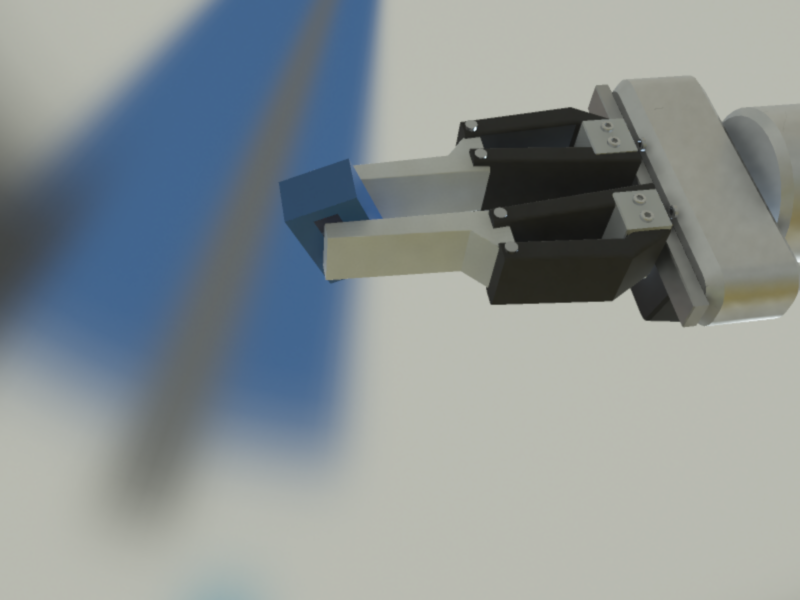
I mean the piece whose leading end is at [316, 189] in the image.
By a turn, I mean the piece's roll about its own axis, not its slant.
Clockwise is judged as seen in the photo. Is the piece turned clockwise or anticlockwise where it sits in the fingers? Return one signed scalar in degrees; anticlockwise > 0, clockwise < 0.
-1
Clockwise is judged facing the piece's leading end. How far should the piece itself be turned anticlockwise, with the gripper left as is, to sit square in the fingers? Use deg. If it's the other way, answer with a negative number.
1
